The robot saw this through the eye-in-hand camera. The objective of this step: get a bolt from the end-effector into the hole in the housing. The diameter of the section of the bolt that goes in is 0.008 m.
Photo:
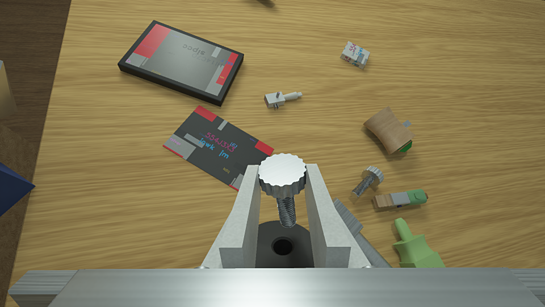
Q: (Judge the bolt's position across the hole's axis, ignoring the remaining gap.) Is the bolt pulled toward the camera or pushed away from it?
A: pushed

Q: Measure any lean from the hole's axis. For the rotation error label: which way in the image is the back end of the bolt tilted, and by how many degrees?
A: Left, 3°

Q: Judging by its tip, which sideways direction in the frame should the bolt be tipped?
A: Left

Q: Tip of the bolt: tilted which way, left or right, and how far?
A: 3° to the right

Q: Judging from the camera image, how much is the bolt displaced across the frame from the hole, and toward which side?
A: 3 mm toward the right

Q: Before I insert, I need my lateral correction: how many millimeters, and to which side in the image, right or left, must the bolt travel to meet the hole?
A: 3 mm, left

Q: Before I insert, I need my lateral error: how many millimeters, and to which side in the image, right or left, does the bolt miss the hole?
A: 3 mm, right

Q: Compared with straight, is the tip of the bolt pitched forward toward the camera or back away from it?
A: The tip is pitched back away from the camera.

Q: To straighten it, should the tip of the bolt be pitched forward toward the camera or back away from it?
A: The tip should be pitched forward toward the camera.
